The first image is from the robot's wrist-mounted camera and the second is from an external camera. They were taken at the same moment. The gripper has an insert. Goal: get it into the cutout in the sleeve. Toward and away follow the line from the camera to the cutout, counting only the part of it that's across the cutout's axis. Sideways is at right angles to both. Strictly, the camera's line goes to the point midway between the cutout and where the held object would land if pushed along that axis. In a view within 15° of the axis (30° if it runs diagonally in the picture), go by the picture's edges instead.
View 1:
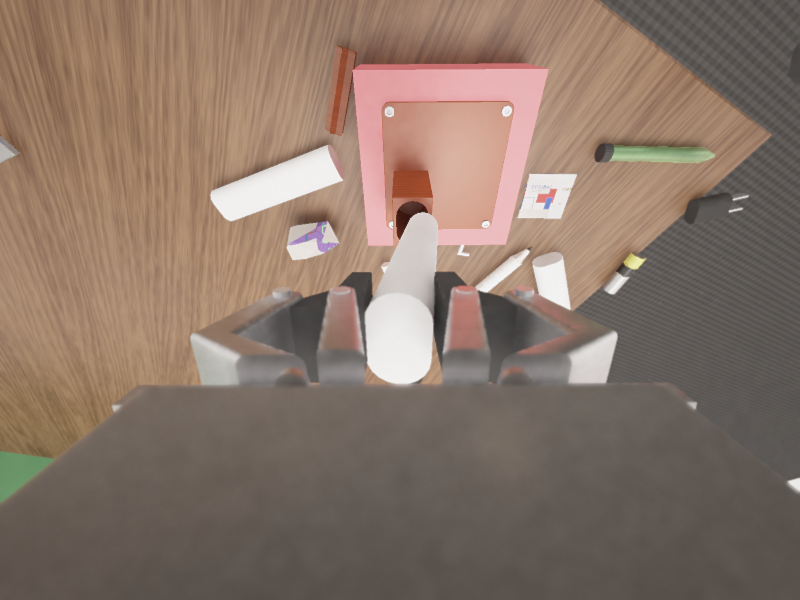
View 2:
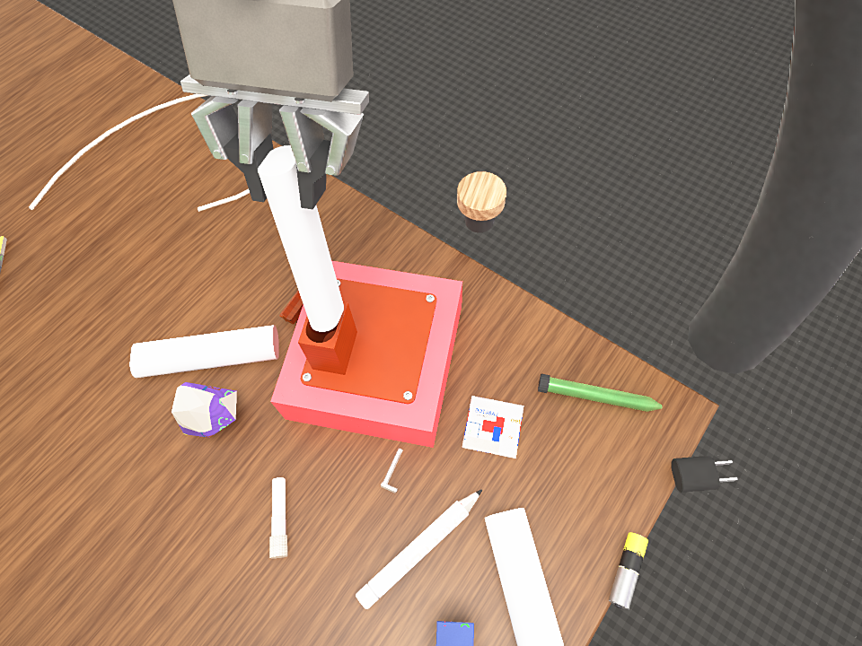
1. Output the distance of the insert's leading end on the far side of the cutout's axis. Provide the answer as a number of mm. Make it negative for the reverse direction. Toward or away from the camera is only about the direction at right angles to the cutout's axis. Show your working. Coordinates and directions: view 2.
View 2: tip at (327, 315), cutout at (323, 321)
View 1: tip at (422, 236), cutout at (412, 224)
Let g be the gap along the axis, d the offset away from view 2's camera, and s the offset to the right in view 2
s ≈ 4.4 mm
In view 2 it looks 3.1 mm out along the axis: 0.49 g + 0.87 d - 0.01 s = 3.1
In view 1 it looks 8.2 mm out along the axis: 0.47 g - 0.75 d - 0.46 s = 8.2
Solving: g = 14.5 mm, d = -4.5 mm
=> -4.5

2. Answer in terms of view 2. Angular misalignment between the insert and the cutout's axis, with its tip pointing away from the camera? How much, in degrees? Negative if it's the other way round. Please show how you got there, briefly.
If it were straight, the insert would be seen about 30° from end-on
It's seen about 47° from end-on
Its back end leans 47 - 30 = 17° away from the camera, so its tip points towards the camera
=> -17

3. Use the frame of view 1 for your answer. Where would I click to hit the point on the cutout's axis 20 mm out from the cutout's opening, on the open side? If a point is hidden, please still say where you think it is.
(413, 239)

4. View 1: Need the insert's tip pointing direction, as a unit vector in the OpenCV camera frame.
[0.12, -0.40, 0.91]

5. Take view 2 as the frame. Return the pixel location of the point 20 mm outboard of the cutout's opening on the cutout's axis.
(317, 308)

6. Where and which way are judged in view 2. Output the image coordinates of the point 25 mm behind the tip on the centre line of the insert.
(319, 288)

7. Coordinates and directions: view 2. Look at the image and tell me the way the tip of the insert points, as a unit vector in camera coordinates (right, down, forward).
[0.09, 0.69, 0.72]

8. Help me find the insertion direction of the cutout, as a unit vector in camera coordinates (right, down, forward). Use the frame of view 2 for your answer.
[0.03, 0.45, 0.89]

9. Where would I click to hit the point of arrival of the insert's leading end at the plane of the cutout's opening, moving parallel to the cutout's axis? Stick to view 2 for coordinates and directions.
(331, 324)

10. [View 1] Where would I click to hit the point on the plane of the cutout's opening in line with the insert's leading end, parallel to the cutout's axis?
(421, 225)

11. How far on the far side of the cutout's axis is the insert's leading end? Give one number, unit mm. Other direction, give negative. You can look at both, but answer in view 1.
1.7

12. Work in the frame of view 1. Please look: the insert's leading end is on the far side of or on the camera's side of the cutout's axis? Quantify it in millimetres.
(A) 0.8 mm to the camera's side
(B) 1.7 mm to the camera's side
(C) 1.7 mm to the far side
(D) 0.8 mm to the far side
C
